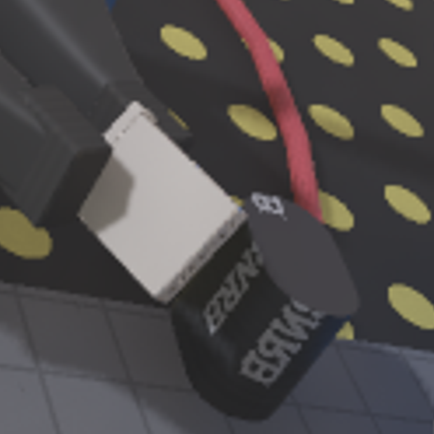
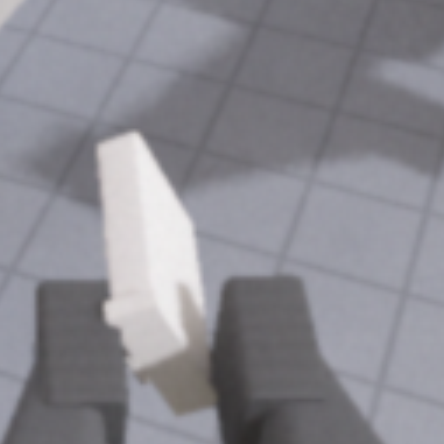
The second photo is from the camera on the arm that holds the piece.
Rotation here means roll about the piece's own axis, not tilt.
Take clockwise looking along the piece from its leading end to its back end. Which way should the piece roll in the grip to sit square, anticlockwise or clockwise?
Anticlockwise
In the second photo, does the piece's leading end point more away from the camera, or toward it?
Away
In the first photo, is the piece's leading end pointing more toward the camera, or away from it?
Toward
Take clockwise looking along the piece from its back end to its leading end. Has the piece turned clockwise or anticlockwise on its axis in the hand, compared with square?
Anticlockwise
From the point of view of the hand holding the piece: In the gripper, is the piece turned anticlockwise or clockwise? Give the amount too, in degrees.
Anticlockwise, 26°
